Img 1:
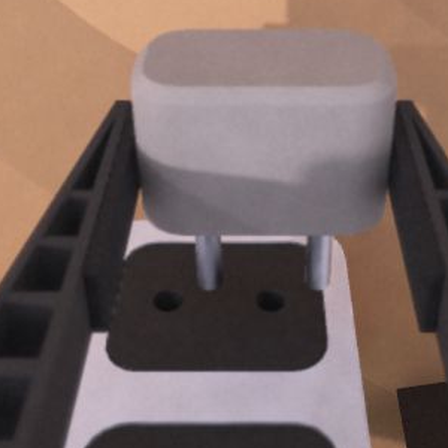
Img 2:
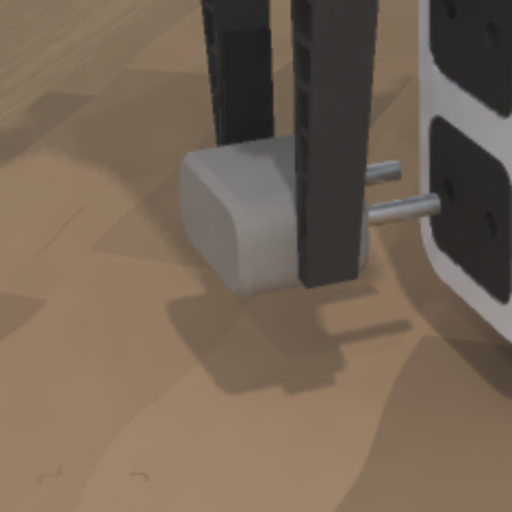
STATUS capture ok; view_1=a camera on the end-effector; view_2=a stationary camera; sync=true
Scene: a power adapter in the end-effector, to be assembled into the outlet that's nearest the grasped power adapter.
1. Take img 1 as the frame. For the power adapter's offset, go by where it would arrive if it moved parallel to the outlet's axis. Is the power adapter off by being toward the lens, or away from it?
Toward the lens, 3.4 mm.

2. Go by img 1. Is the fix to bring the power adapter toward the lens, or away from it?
Away from the lens, 3.4 mm.

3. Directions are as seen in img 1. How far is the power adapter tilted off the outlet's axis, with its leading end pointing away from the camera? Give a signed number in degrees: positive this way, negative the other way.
0
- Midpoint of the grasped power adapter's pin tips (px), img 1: [263, 282]
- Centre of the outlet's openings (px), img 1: [219, 299]
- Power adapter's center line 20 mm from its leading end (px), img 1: [263, 193]
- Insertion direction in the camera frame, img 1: [0.00, 0.88, 0.47]
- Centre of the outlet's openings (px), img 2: [468, 208]
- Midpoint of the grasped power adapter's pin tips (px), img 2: [418, 186]
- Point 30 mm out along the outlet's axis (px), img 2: [333, 234]
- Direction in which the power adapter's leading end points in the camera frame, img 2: [0.92, -0.16, 0.35]
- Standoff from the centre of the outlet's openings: 7.5 mm
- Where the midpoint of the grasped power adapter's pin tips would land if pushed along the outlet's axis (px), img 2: [451, 180]
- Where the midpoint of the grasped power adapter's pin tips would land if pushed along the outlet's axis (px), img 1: [263, 313]
